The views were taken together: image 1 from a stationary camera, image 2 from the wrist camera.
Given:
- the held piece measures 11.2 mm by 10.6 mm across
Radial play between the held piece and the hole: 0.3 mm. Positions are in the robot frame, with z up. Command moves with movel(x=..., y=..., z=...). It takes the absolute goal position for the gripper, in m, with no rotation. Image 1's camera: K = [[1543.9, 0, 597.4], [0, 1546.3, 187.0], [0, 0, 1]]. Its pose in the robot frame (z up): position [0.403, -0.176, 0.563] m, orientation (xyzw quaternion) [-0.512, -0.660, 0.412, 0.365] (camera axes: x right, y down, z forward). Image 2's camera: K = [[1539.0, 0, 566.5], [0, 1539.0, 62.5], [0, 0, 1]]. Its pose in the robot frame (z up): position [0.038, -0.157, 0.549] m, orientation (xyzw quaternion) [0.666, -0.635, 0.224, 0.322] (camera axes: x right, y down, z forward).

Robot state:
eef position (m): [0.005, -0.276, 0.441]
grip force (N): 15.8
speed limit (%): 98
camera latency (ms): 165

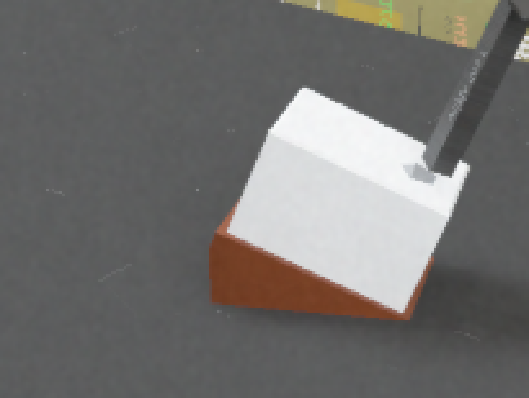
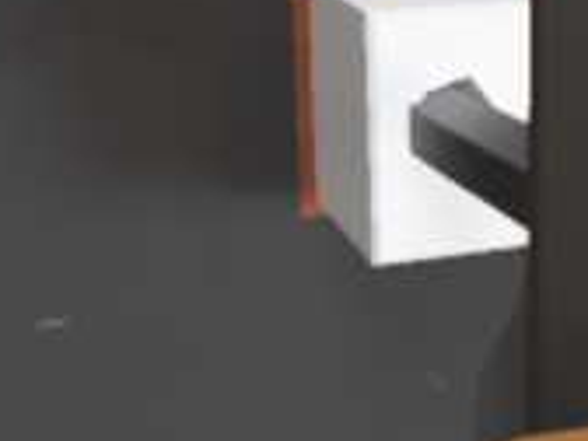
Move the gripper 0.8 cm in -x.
movel(x=-0.003, y=-0.276, z=0.441)
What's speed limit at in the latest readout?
98%
